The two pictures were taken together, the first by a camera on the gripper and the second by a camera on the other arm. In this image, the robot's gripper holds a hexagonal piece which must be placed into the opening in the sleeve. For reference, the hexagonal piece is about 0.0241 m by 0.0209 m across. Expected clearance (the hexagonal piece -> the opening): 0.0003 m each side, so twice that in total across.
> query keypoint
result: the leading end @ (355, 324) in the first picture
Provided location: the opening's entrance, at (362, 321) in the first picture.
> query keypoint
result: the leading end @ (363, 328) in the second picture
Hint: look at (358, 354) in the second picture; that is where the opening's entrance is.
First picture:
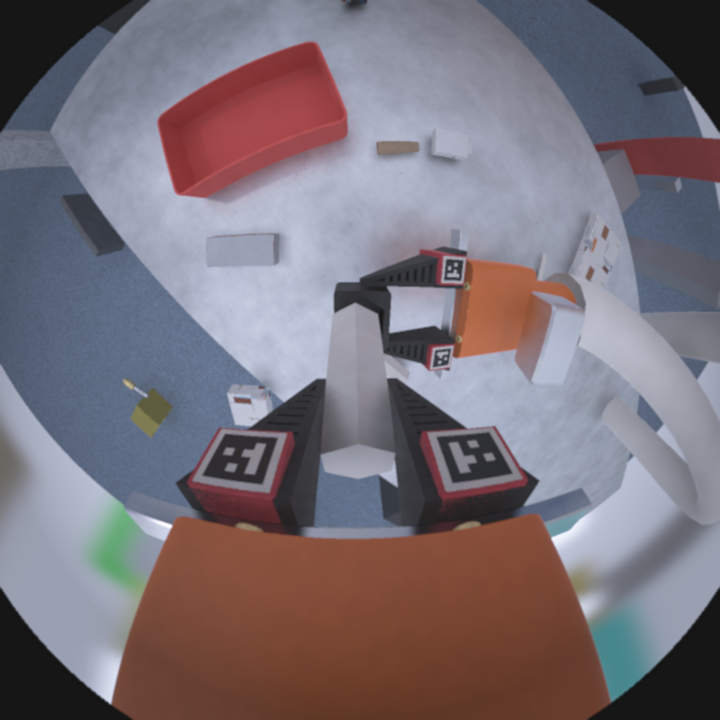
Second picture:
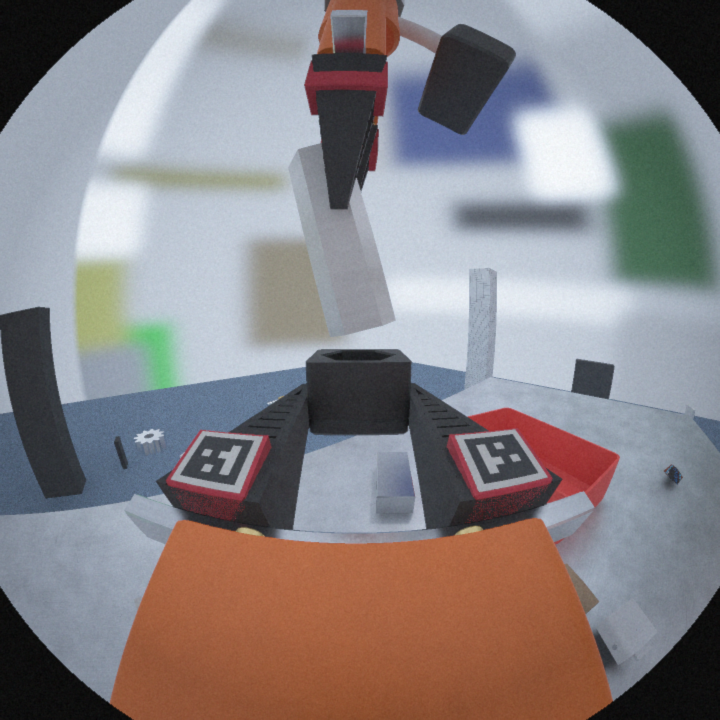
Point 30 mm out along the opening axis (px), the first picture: (365, 347)
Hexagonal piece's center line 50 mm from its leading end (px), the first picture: (357, 410)
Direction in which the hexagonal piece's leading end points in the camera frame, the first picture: [-0.03, -0.67, 0.74]
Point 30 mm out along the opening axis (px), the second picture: (358, 266)
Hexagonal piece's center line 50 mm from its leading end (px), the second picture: (329, 199)
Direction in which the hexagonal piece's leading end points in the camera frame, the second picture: [0.25, 0.95, 0.17]
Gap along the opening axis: 8.7 mm
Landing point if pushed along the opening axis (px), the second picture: (363, 352)
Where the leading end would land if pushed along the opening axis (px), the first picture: (354, 318)
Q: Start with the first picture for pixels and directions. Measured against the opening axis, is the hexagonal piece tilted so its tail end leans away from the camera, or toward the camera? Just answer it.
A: Away
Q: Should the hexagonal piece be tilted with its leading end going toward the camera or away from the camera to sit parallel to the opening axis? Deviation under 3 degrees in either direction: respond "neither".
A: Away
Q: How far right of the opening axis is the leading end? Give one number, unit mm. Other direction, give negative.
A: -3.5
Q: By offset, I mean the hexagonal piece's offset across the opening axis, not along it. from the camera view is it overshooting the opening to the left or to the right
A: to the left
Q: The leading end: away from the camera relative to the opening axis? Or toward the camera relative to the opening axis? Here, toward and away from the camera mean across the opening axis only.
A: Toward
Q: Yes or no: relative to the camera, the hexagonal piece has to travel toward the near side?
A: No
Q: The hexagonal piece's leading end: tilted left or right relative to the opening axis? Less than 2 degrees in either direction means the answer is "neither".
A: neither
